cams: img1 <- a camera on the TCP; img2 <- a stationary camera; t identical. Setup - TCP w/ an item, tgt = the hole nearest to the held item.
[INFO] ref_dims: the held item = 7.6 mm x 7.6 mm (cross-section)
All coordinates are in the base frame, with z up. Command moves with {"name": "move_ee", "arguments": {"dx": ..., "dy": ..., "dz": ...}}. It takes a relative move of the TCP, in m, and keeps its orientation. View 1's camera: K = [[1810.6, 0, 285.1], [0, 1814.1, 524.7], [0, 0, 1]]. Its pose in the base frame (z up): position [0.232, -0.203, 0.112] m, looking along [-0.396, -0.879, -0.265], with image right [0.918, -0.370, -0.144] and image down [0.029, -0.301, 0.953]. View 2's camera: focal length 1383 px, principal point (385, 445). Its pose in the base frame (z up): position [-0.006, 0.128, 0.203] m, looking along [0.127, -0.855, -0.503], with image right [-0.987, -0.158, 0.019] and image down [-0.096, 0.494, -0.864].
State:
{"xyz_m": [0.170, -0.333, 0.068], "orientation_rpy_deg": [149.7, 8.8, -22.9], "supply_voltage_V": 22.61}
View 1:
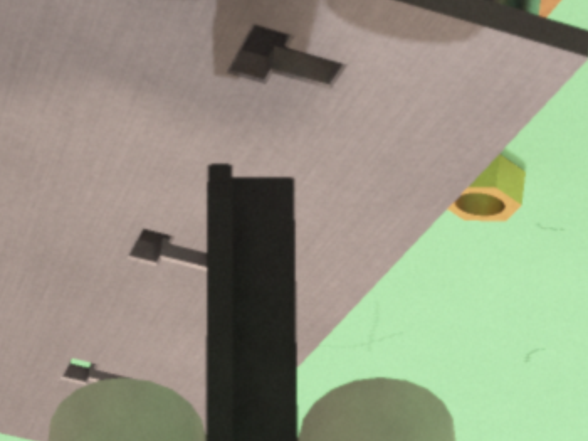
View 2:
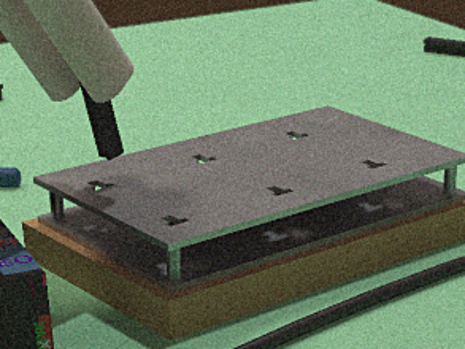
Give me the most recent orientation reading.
[149.7, 8.8, -22.9]
